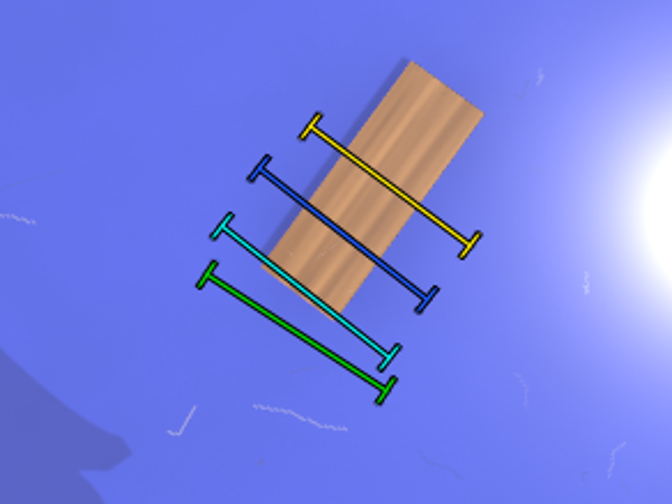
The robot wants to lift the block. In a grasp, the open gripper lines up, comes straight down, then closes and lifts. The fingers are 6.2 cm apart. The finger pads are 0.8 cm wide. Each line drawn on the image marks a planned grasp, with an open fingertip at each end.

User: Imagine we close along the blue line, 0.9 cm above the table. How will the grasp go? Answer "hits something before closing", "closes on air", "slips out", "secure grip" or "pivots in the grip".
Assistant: secure grip
